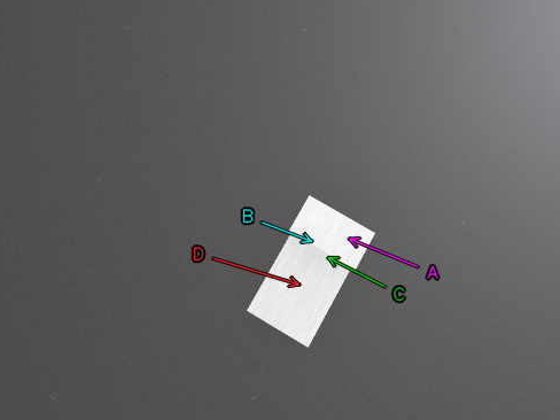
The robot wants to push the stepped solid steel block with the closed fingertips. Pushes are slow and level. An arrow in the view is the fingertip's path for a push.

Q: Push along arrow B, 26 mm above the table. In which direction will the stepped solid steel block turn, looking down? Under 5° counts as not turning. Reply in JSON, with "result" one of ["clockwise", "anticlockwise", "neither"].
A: {"result": "clockwise"}
